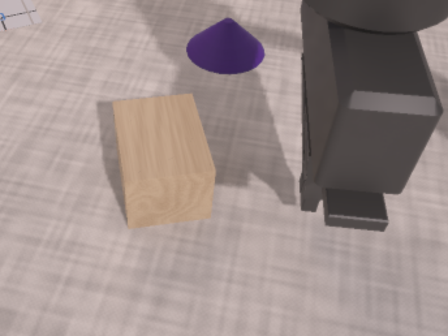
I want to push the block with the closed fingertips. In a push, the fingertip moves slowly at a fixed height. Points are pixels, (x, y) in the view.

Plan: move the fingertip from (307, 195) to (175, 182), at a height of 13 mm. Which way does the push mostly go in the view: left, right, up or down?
left

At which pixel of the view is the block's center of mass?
(161, 159)

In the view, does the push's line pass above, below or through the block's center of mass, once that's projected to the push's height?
Below it

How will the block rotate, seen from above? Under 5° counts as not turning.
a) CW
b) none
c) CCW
a
